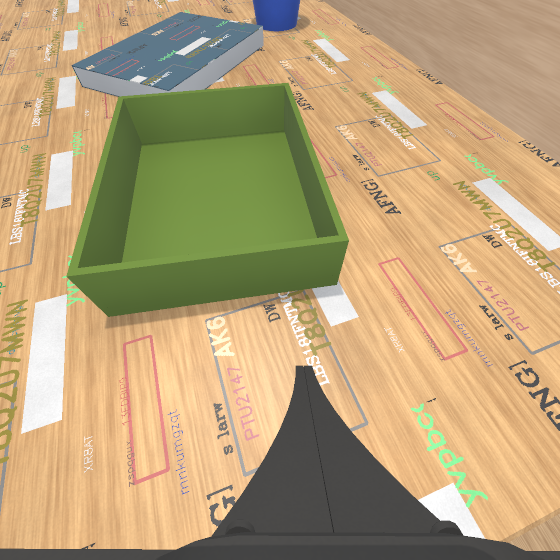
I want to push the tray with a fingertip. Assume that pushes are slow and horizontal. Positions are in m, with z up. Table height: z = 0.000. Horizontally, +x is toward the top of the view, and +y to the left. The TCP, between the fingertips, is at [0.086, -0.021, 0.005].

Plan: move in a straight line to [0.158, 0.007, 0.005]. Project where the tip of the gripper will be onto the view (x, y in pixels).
[250, 257]

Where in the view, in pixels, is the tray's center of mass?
[216, 187]

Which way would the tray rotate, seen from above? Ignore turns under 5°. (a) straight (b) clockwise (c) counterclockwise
a
